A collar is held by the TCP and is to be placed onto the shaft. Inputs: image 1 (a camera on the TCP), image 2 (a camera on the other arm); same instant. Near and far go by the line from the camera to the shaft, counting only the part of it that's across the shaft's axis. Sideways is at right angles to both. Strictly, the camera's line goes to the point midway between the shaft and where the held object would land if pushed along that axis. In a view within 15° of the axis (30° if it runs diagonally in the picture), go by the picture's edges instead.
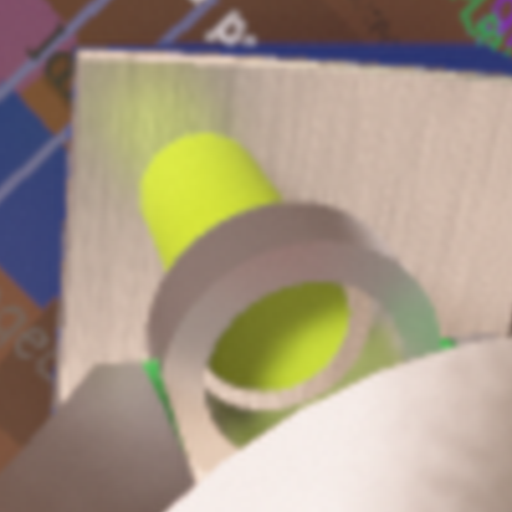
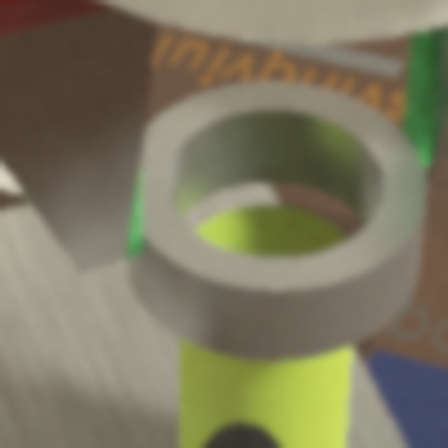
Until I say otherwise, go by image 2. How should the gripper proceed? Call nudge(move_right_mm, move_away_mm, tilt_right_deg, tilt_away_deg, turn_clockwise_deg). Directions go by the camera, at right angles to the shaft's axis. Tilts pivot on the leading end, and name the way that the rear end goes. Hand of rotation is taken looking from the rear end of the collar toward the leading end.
nudge(-0.6, 1.1, 0, 0, 0)

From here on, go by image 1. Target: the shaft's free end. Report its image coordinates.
(273,323)

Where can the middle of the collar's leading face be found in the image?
(279,327)

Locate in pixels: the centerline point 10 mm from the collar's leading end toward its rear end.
(299,363)

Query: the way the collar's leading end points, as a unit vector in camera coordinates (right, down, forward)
[-0.08, -0.46, 0.89]

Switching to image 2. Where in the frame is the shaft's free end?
(268,266)

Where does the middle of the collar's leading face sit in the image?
(273,254)

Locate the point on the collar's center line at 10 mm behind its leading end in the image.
(275,198)

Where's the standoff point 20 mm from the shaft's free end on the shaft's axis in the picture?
(272,153)

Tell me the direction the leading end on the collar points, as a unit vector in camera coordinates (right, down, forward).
[-0.16, 0.72, 0.68]

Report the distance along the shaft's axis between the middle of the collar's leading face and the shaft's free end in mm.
3 mm

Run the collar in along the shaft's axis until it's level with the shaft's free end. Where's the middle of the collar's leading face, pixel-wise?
(272,272)

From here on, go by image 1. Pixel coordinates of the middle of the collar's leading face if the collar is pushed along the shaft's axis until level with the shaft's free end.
(273,316)
